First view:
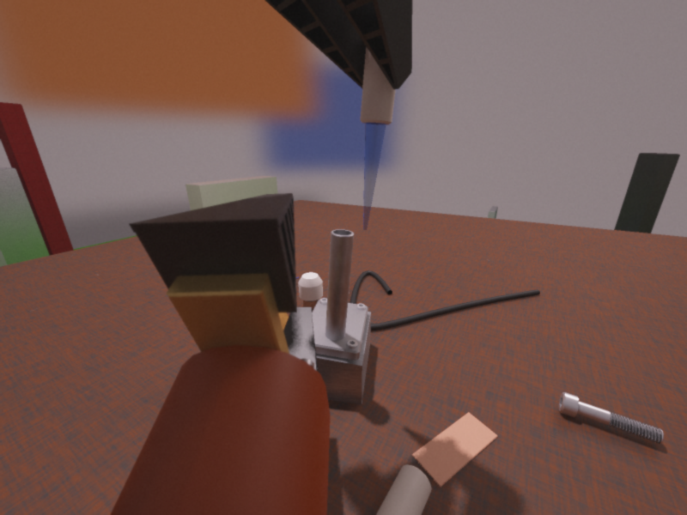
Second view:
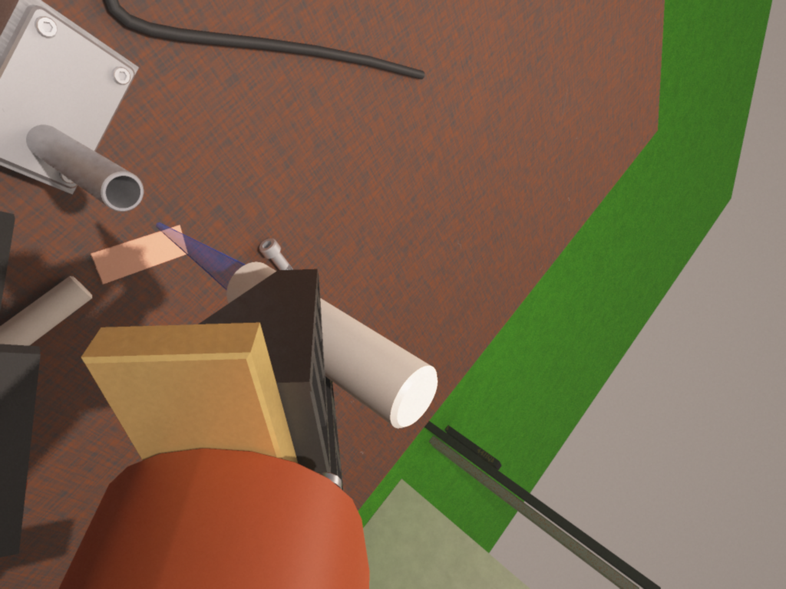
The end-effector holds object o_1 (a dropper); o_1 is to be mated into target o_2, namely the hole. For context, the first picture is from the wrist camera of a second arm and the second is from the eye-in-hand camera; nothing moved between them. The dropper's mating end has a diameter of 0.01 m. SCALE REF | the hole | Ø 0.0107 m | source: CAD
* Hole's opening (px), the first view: (342, 232)
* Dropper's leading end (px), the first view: (364, 229)
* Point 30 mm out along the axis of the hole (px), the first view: (346, 178)
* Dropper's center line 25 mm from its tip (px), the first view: (369, 182)
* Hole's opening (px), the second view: (123, 192)
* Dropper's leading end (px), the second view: (158, 225)
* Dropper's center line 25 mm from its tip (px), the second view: (197, 251)
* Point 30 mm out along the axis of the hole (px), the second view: (169, 222)
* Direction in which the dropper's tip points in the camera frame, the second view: [-0.73, -0.40, 0.55]
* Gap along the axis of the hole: 4.5 mm
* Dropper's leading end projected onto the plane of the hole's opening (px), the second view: (152, 221)
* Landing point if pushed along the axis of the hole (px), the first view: (364, 237)
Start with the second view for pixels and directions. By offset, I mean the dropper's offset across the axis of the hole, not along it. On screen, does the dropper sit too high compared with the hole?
No
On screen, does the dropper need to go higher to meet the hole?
Yes
